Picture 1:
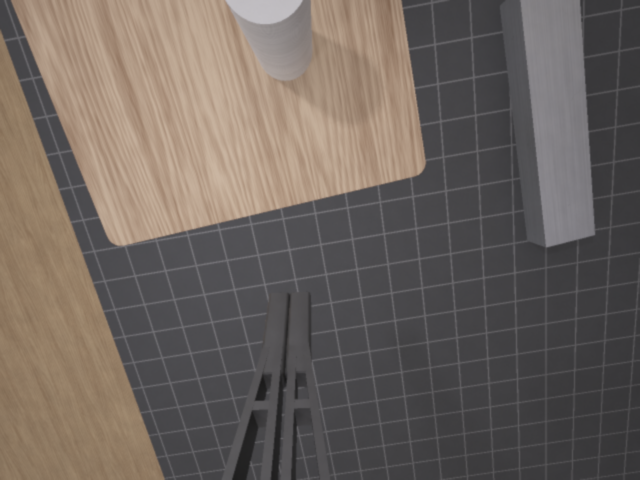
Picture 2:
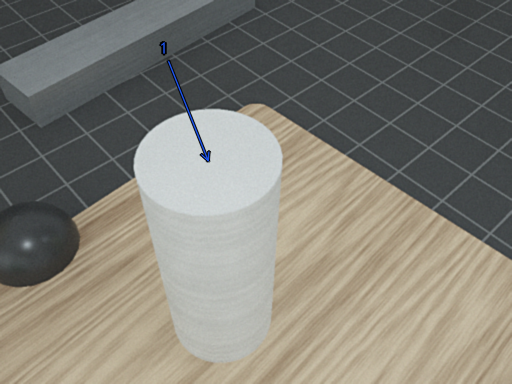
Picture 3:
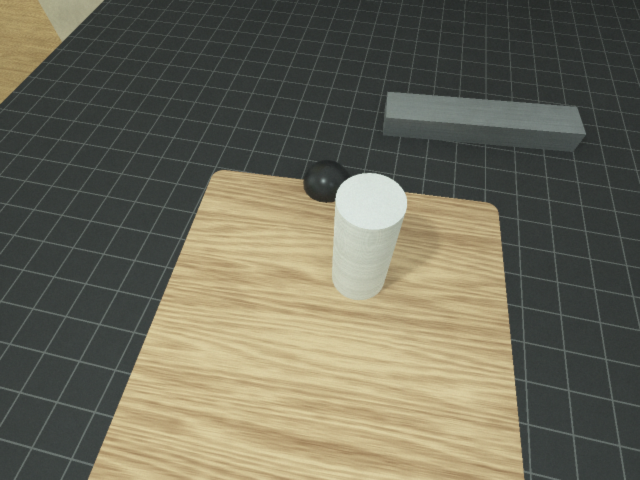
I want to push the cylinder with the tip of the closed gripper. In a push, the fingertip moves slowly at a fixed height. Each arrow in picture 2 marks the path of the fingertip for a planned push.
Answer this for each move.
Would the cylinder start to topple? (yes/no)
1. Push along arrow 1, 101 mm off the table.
yes
